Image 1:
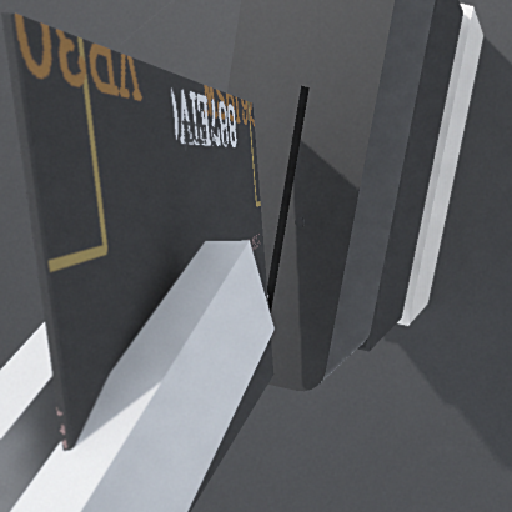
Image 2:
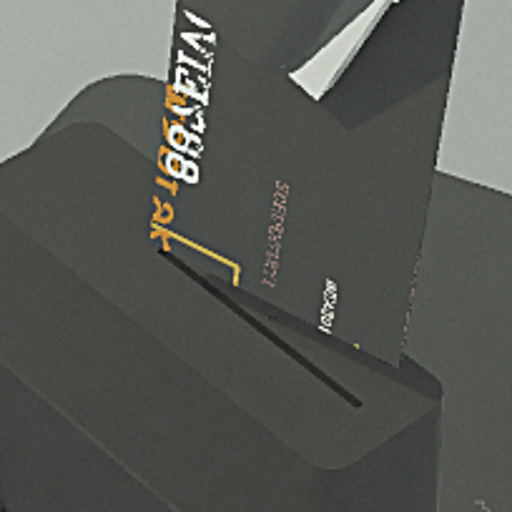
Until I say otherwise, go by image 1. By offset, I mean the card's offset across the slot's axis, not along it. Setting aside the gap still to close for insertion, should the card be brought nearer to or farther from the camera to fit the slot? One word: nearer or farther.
nearer

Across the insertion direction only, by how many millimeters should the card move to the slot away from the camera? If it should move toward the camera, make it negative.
-2.1 mm

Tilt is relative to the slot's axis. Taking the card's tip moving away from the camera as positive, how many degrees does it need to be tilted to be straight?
-10°

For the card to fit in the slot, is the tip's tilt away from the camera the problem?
Yes

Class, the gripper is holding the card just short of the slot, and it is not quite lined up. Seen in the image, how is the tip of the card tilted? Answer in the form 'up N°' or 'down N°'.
up 3°

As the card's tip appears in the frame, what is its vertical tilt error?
Tip tilted up

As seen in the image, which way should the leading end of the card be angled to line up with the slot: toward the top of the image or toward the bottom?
bottom

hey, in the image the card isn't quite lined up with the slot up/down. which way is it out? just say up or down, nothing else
down

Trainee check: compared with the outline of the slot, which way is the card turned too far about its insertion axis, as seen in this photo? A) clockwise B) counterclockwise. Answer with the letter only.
B

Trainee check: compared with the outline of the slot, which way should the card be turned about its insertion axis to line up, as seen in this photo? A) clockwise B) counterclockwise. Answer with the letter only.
A
